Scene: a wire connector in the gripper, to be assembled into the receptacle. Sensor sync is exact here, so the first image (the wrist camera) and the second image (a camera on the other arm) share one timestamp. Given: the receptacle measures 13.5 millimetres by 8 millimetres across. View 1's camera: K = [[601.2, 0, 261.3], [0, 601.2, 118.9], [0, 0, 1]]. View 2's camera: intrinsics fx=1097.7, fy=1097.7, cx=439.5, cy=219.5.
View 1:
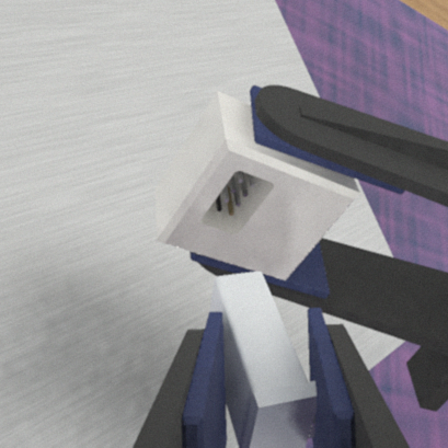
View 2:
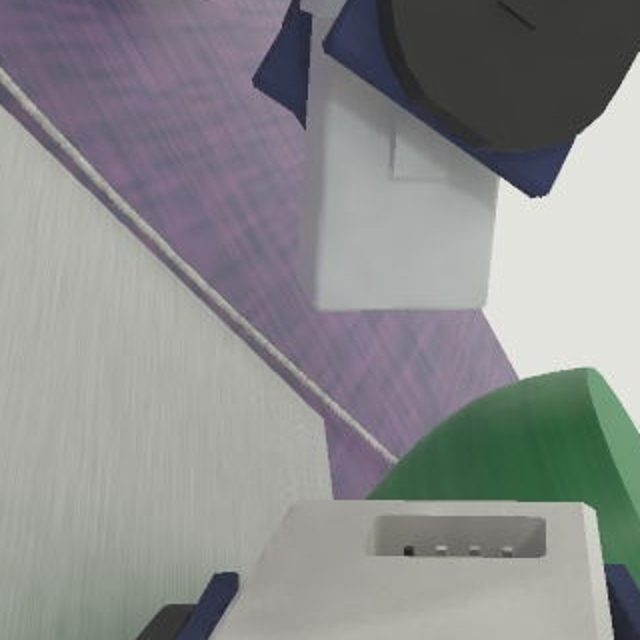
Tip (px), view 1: [233, 303]
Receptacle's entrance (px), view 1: [237, 203]
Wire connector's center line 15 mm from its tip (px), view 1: [263, 388]
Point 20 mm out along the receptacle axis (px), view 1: [252, 295]
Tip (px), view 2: [390, 295]
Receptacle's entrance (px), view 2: [456, 535]
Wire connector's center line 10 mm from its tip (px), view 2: [400, 163]
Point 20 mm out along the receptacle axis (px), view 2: [450, 272]
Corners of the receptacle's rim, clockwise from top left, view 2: [375, 514], [545, 516], [546, 558], [359, 555]
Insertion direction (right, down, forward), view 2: [0.02, 0.99, 0.10]
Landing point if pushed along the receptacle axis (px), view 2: [396, 532]
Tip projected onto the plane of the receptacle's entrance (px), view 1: [221, 220]
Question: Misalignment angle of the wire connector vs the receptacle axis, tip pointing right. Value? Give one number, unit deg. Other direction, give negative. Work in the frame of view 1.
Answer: -9
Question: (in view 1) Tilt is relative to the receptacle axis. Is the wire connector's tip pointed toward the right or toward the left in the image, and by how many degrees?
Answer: Toward the left, 9°
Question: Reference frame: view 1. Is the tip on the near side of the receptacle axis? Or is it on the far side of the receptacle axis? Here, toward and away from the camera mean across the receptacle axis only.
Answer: Far side
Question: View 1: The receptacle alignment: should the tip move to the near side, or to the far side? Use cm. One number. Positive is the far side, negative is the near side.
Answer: -0.3
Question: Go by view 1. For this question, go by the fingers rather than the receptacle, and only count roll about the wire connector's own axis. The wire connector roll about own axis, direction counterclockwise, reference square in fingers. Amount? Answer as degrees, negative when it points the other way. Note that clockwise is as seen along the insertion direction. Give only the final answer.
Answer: -10
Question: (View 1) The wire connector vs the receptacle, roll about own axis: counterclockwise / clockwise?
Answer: Counterclockwise
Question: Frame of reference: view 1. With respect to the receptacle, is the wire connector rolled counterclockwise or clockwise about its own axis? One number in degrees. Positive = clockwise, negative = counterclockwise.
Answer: -22
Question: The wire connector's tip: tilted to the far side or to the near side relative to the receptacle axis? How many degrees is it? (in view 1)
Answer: 2° to the far side
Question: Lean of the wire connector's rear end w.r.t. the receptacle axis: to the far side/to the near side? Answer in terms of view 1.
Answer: Near side
